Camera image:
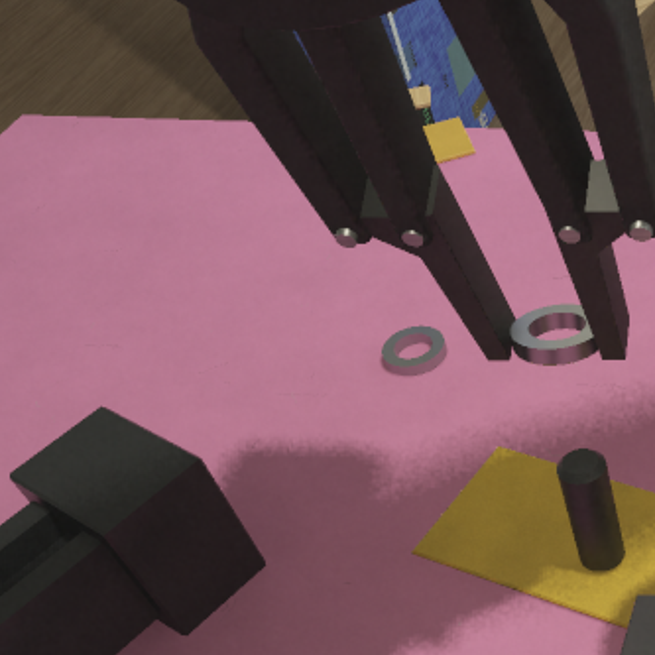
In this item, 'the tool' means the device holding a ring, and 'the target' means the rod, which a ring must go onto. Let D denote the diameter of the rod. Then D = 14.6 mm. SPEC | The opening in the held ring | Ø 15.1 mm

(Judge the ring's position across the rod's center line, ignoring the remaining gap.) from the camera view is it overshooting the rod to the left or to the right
to the right

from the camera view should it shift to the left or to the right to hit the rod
to the left

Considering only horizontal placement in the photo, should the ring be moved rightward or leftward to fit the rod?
It should be moved leftward.

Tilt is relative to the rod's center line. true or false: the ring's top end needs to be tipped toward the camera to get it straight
true

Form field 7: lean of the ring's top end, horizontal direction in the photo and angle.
Right, 3°

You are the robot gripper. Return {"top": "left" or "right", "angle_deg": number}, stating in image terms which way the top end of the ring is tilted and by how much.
{"top": "right", "angle_deg": 3}

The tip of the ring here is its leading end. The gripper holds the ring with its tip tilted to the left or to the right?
The tip is tilted to the left.

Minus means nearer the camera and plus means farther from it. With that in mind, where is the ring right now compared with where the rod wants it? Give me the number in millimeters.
+4 mm

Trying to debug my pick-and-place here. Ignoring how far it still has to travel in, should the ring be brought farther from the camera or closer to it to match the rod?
Closer

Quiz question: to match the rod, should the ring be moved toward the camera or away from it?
Toward it
